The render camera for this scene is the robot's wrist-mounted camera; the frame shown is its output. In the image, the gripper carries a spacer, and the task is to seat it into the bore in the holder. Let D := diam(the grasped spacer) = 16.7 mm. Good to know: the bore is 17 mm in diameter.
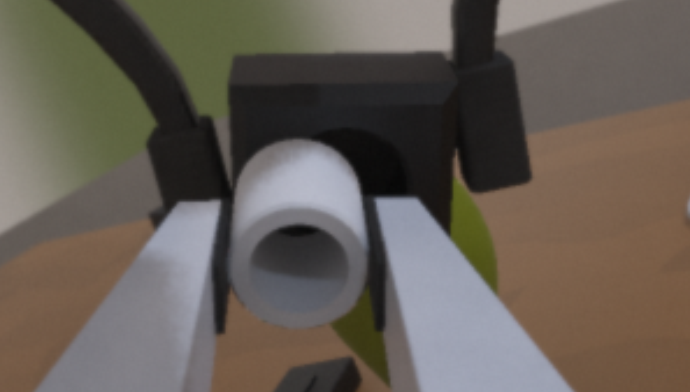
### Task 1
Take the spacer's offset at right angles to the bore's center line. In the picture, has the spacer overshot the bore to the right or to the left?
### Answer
It has overshot to the left.
